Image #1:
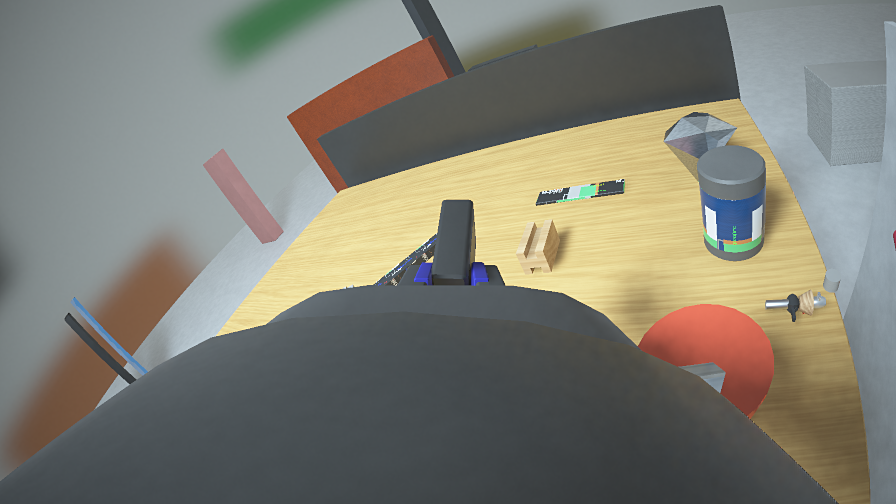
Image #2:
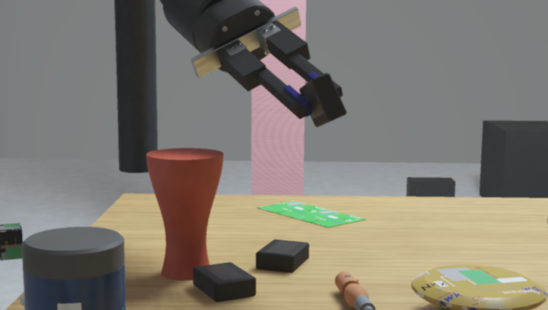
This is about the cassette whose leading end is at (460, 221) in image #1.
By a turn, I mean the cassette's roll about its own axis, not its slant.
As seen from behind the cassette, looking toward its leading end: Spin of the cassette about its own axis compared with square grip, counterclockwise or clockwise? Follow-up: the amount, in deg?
counterclockwise, 5°
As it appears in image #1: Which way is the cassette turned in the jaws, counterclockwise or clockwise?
counterclockwise
